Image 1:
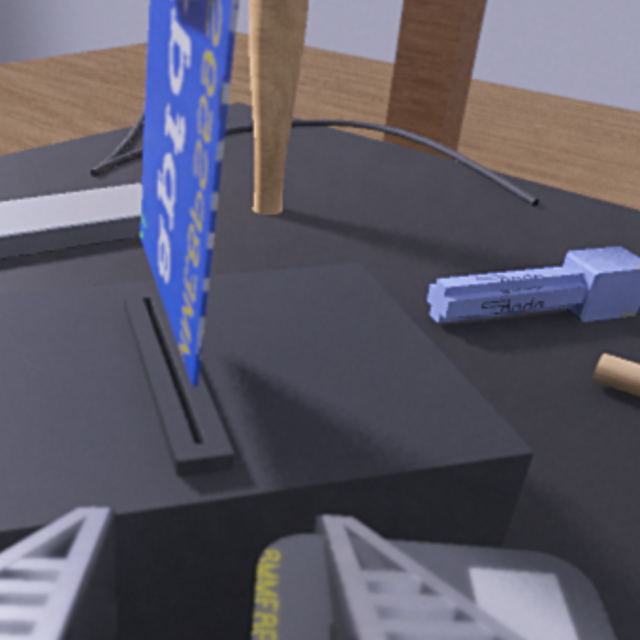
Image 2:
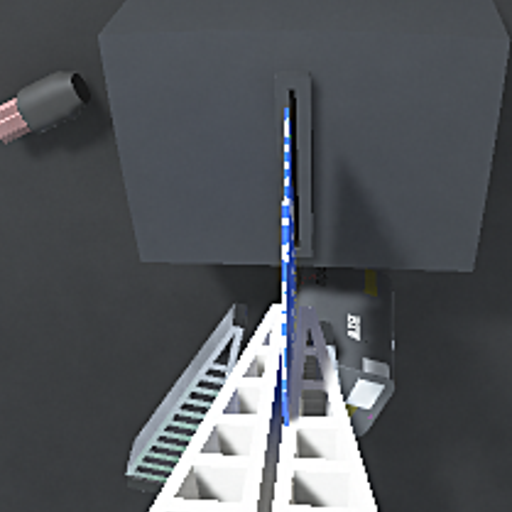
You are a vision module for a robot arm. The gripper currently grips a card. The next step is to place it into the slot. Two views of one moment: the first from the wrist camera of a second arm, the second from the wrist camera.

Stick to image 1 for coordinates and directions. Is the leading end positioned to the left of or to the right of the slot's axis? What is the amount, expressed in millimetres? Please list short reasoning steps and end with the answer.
Leading end at (165, 301), slot at (169, 360)
Gap along the axis ≈ 11.3 mm
Pushed straight in, it lands at (166, 354)
Its miss has a component of 2.7 px left
Scale that way ≈ 5.16 px/mm
Offset = 2.7 / 5.16 = 0.5 mm
=> Left, 0.5 mm
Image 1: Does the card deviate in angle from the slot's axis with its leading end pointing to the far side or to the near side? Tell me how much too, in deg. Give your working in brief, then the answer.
Leading end at (165, 301)
30 mm back along its center line: (176, 134)
If it were straight, that would be at (159, 130)
The difference has a component of 2.9 px to the near side
At about 1.74 px/mm, that's 2.9 / 1.74 = 1.7 mm
Its rear end leans asin(1.7 / 30) = 3° that way, so its leading end points to the far side
=> Far side, 3°
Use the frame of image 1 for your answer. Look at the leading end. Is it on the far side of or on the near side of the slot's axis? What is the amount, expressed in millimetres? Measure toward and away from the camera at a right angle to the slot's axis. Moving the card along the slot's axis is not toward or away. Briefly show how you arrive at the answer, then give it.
Image 1: leading end at (165, 301), slot at (169, 360)
Image 2: leading end at (290, 190), slot at (294, 174)
Let g be the gap along the axis, d the offset away from image 1's camera, and s the offset to the right in image 1
s ≈ -0.5 mm
In image 1 it looks 10.8 mm out along the axis: 0.86 g + 0.51 d = 10.8
In image 2 it looks 4.5 mm out along the axis: 0.56 g - 0.83 d + 0.02 s = 4.5
Solving: g = 11.3 mm, d = 2.2 mm
=> Far side, 2.2 mm
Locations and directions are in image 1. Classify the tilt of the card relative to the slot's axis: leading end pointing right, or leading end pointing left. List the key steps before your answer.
Leading end at (165, 301)
30 mm back along its center line: (176, 134)
If it were straight, that would be at (159, 130)
The difference has a component of 16.5 px right
At about 6.25 px/mm, that's 16.5 / 6.25 = 2.6 mm
Its rear end leans asin(2.6 / 30) = 5° that way, so its leading end points left
=> Left
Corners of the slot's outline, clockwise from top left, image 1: (143, 299), (151, 299), (204, 440), (194, 441)
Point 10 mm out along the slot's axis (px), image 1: (168, 313)
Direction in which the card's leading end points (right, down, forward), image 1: [-0.11, 0.74, 0.66]
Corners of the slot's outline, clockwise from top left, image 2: (289, 91), (295, 92), (299, 245), (294, 245)
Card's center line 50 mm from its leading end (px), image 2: (290, 330)
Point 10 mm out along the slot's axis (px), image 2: (291, 194)
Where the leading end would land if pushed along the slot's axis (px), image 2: (293, 168)
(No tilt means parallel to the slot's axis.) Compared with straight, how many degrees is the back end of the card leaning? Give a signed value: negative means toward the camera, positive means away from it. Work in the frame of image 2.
+3°
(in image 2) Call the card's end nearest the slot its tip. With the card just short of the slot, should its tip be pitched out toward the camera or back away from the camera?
Back away from the camera
